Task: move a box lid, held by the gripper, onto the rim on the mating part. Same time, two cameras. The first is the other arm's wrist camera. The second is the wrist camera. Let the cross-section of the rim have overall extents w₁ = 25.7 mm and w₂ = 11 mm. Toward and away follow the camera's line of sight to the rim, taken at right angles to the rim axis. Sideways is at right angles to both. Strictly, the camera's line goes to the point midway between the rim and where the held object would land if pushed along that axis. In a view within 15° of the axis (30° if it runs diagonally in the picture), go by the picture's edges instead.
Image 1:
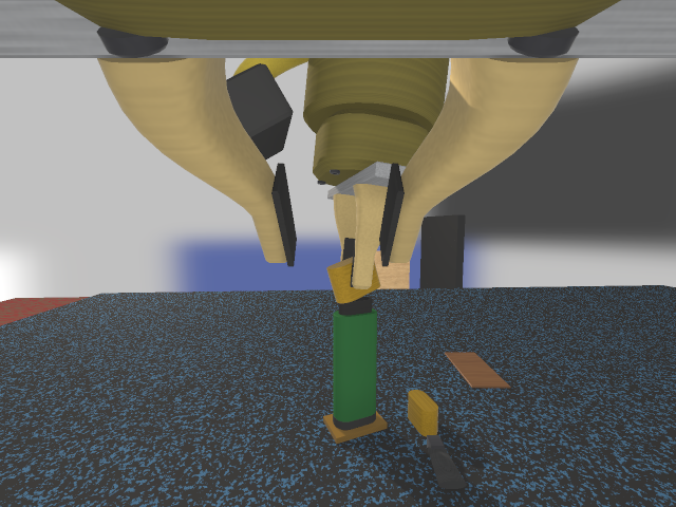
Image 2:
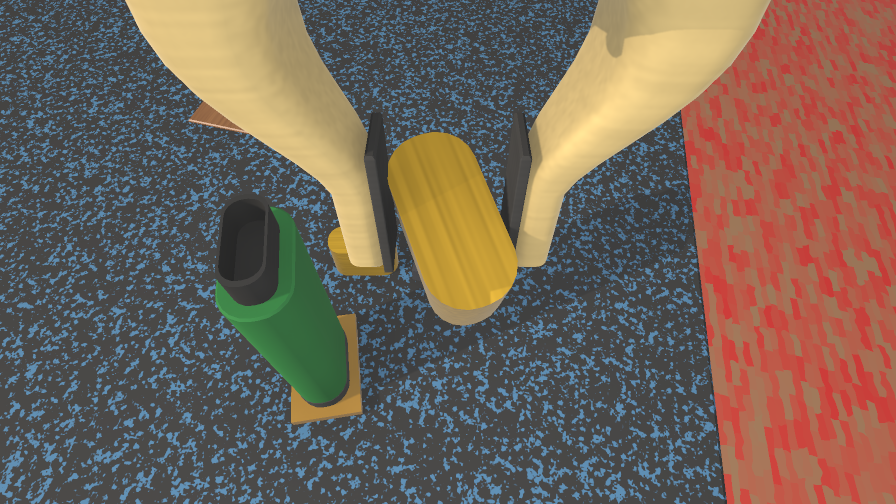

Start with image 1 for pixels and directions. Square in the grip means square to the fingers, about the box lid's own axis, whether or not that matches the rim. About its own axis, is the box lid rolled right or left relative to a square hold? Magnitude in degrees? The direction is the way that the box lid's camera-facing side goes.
Right, 21 degrees
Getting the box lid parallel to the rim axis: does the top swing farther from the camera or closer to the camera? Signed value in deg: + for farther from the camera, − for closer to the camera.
4
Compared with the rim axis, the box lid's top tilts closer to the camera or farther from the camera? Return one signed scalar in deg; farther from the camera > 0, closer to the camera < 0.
-4
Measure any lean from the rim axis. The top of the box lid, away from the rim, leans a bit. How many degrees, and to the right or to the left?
15° to the left
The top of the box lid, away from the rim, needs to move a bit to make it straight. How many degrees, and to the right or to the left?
15° to the right
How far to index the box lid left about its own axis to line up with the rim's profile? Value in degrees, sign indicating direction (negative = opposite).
12
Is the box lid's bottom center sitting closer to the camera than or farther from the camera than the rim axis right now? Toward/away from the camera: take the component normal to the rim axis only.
Closer
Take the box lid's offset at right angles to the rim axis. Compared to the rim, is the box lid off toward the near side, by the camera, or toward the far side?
Toward the near side, 49.0 mm.
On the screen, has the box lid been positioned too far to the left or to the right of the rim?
It has been positioned too far to the right.
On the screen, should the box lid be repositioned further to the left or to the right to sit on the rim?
It should be repositioned further to the left.
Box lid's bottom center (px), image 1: (359, 293)
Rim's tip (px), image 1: (355, 299)
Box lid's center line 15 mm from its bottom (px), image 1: (352, 268)
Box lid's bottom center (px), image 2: (449, 251)
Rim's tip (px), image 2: (242, 237)
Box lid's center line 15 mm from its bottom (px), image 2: (450, 226)
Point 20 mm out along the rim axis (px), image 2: (206, 181)
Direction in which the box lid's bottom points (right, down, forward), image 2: [0.00, 0.27, 0.96]
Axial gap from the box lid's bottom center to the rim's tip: 15.7 mm
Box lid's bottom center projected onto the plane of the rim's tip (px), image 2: (448, 288)
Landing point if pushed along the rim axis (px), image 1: (358, 320)
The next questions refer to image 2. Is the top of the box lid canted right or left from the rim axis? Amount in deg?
Left, 7 degrees
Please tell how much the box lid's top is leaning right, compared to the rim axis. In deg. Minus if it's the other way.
-7
